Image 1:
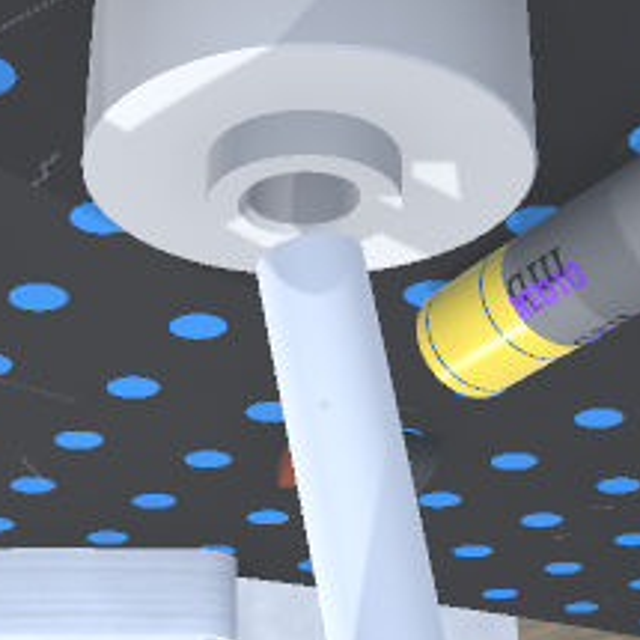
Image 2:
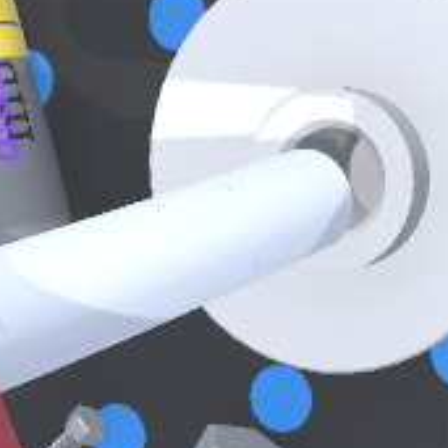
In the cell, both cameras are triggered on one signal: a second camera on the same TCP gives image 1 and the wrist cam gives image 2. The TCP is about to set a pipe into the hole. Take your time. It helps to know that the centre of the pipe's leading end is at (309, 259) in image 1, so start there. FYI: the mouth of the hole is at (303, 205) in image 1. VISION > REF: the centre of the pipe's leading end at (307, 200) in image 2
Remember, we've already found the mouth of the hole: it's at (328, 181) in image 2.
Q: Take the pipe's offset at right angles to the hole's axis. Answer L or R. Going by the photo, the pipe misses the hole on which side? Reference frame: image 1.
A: R
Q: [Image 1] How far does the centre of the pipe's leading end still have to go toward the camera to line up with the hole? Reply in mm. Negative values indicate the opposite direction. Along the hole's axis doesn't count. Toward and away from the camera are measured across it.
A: -1.8
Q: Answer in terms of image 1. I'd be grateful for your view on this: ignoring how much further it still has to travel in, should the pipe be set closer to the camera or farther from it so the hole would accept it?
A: farther
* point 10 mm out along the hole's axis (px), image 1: (303, 277)
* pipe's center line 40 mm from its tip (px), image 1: (373, 577)
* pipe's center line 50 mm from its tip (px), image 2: (41, 303)
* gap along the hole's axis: 8.6 mm
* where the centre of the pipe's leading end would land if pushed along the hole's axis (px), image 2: (334, 195)
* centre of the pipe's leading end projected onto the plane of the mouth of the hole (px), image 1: (309, 197)
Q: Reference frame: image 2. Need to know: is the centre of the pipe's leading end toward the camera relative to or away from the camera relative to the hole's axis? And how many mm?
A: toward, 0.5 mm
